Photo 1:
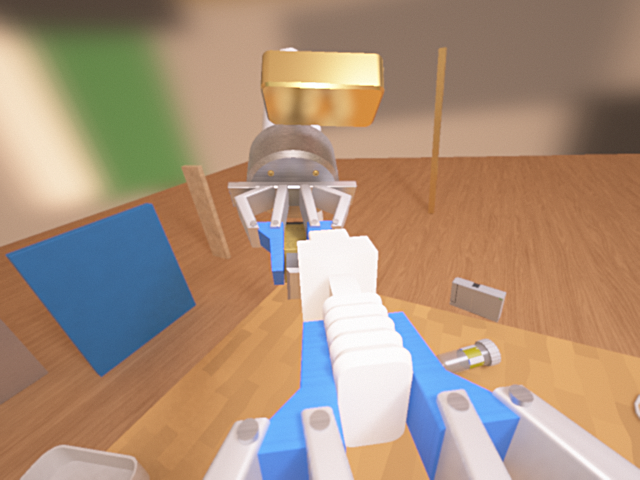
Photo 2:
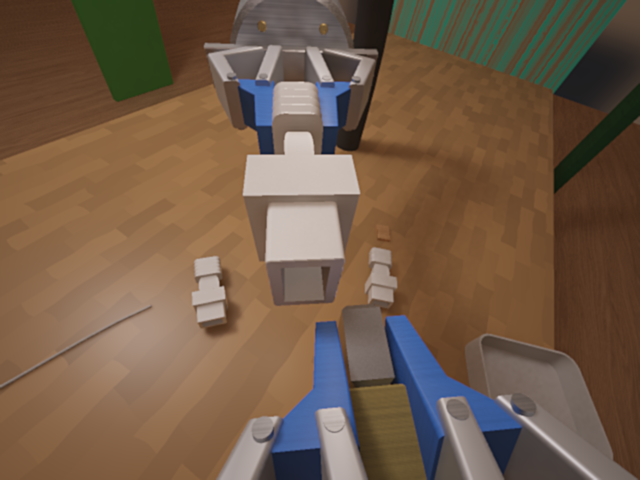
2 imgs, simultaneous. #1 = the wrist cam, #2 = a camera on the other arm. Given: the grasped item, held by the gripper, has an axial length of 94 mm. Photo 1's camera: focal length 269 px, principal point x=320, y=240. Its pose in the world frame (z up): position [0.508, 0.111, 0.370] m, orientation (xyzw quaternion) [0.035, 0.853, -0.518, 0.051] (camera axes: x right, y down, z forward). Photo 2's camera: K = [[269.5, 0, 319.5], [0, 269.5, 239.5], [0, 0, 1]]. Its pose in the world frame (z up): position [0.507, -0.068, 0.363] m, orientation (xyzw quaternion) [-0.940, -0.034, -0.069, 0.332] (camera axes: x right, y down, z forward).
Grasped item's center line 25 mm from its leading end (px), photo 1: x=334, y=276
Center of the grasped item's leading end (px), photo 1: x=327, y=255
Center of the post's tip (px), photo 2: x=355, y=314
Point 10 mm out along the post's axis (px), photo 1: x=297, y=294
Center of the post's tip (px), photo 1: x=297, y=285
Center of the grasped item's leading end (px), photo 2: x=304, y=286
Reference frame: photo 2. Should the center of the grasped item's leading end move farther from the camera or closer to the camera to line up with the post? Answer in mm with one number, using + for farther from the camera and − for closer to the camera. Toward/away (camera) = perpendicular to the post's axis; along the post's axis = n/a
24
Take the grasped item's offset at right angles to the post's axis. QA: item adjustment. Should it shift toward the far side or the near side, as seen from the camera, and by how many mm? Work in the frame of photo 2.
Far side, 24 mm
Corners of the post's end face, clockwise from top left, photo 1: x=289, y=272, x=304, y=271, x=304, y=298, x=290, y=298
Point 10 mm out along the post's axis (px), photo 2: x=351, y=289
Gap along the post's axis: 3 mm
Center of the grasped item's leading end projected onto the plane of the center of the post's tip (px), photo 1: x=327, y=253
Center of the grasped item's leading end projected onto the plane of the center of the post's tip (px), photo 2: x=305, y=294
